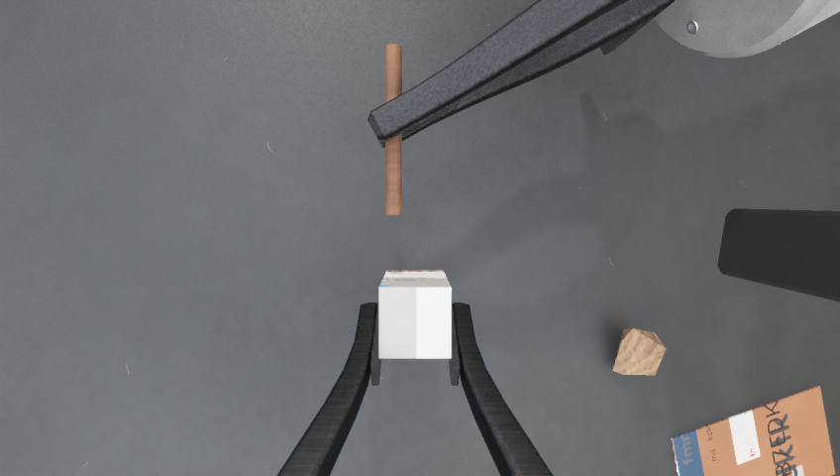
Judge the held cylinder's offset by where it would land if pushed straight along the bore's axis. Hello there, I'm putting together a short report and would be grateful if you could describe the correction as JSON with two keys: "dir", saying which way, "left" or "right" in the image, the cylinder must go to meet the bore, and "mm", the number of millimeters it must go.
{"dir": "right", "mm": 3.5}
